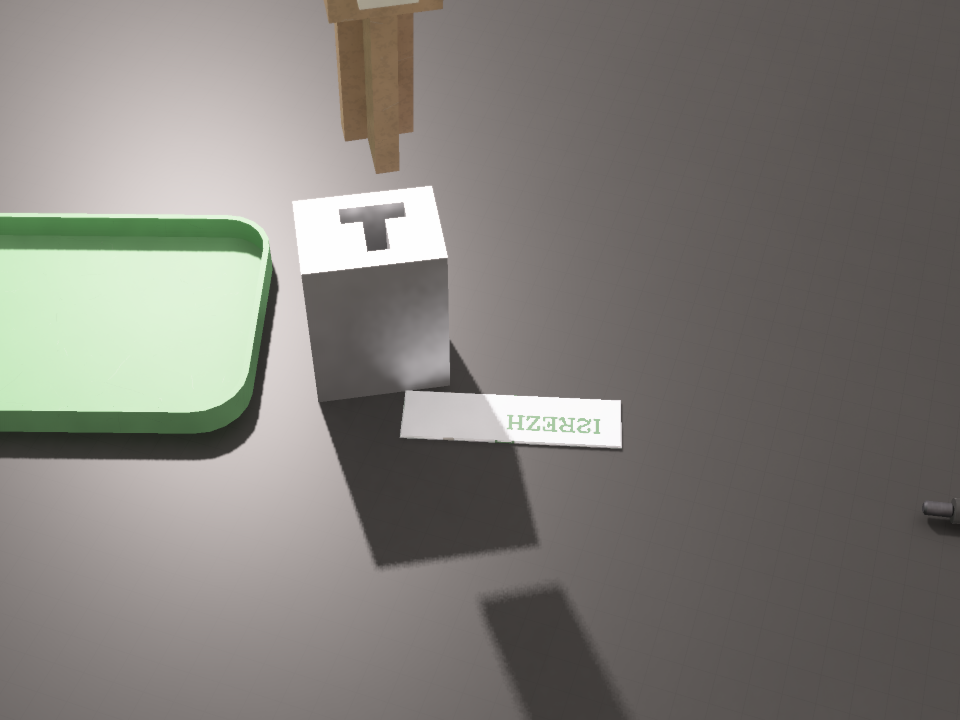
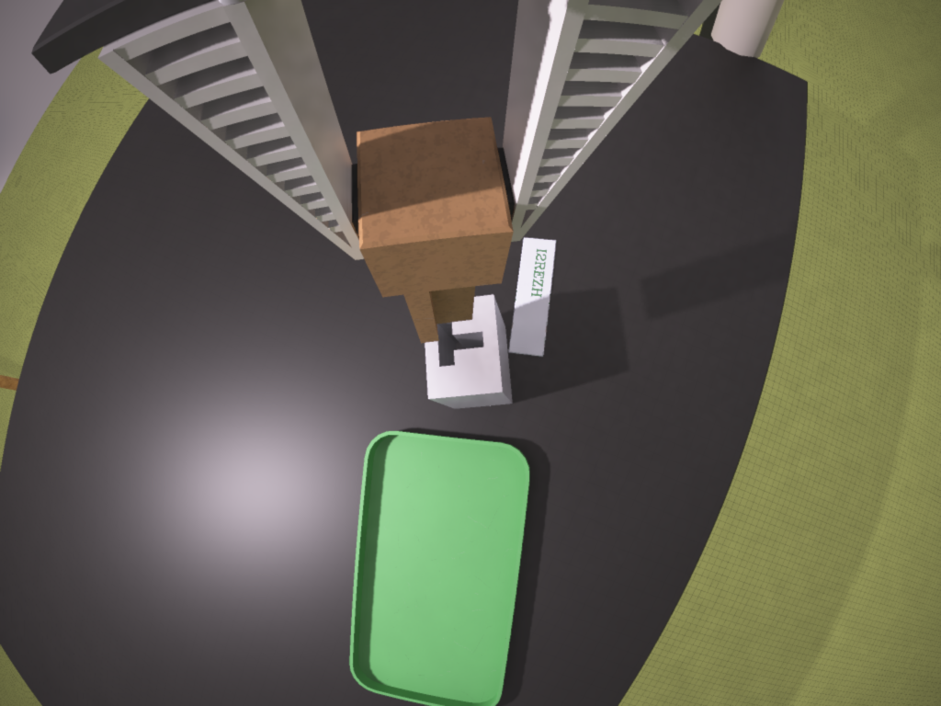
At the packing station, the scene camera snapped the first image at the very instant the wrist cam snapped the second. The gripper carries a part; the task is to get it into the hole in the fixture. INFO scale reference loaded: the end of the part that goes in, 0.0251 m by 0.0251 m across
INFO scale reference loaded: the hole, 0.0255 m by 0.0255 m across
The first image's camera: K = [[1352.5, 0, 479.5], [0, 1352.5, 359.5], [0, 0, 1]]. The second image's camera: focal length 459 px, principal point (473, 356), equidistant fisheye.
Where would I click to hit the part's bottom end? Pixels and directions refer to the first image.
(381, 145)

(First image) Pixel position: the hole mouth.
(374, 227)

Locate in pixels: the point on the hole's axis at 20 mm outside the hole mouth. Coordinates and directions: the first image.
(371, 187)

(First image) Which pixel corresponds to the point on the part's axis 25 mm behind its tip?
(379, 98)

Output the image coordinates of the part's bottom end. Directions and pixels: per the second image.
(444, 314)

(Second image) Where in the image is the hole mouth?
(460, 341)

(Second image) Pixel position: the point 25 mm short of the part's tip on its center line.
(442, 296)

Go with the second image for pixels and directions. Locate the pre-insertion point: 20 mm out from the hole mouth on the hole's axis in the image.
(453, 333)

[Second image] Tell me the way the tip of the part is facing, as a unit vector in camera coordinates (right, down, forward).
[-0.03, 0.21, 0.98]

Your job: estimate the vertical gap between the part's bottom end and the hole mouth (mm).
39.5

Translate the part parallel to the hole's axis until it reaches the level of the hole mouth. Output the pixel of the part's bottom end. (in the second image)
(460, 333)

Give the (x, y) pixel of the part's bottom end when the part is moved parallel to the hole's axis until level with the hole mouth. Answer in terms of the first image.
(386, 226)

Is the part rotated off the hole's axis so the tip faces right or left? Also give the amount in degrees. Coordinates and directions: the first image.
1° left

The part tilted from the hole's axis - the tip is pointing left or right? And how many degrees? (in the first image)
1° left

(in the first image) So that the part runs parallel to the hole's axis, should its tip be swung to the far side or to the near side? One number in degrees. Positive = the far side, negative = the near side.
-10

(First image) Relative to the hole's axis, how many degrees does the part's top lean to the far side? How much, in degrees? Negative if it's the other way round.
-10

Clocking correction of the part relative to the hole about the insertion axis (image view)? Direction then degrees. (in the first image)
CW 3 deg

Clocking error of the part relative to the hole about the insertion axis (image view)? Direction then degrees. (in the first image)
CCW 3 deg
